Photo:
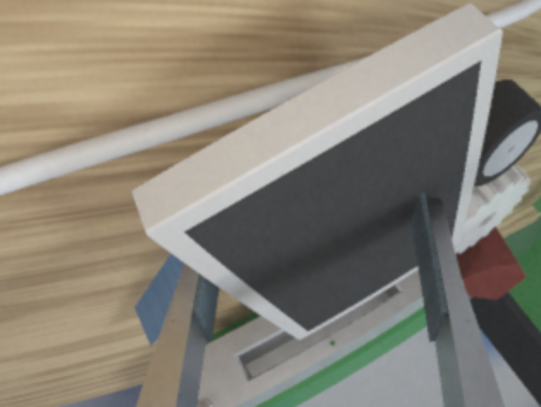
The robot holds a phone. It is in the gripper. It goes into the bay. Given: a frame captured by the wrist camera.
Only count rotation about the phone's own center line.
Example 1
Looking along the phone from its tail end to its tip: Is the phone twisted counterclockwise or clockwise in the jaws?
Counterclockwise
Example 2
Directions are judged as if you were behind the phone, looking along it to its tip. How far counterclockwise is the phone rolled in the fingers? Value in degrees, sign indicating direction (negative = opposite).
29
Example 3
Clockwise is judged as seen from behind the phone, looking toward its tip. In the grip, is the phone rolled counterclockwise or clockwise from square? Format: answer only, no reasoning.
Counterclockwise
